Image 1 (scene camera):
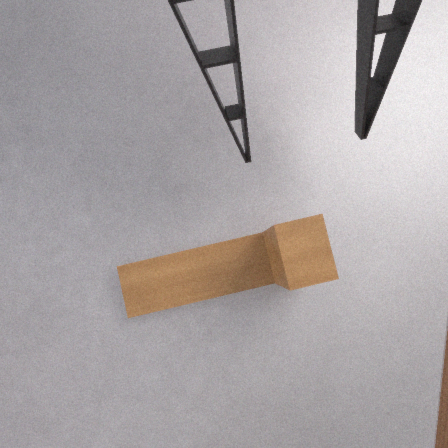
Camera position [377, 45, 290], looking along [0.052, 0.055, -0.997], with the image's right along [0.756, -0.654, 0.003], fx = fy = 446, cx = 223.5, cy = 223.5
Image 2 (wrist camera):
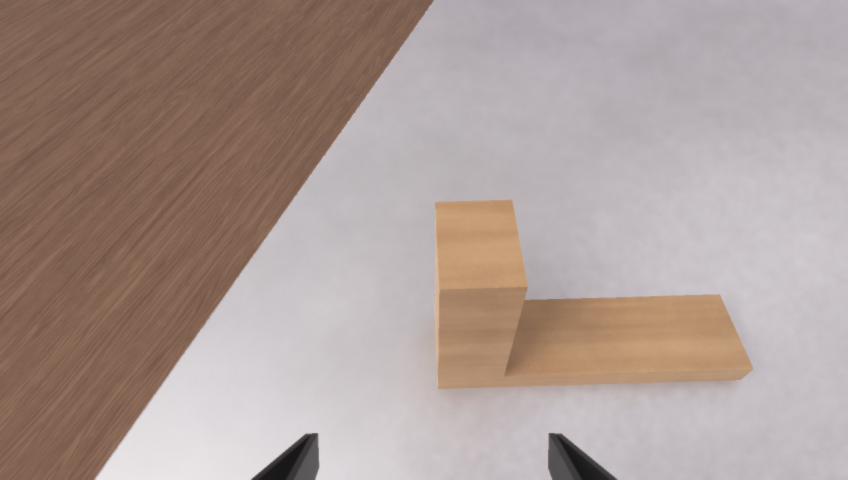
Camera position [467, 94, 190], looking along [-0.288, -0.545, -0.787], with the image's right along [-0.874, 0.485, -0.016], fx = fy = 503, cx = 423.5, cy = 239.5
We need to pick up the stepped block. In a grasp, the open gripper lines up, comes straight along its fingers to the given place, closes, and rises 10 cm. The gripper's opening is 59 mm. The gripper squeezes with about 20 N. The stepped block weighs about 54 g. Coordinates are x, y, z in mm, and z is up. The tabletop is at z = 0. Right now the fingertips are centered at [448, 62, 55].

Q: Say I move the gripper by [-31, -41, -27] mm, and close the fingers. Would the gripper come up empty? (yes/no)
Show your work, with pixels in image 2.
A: Open fingertips: [368, 324] and [531, 323]
Their height above the table: 29 mm
Way in: clear.
The fingers overlap it by 23 mm from their tips.
Width at the pads: 24 mm
Once gripped, the pads press on it head-on.
Weight: about 54 g
Center of mass: [525, 317]
The pads can hold that.
Answer: no
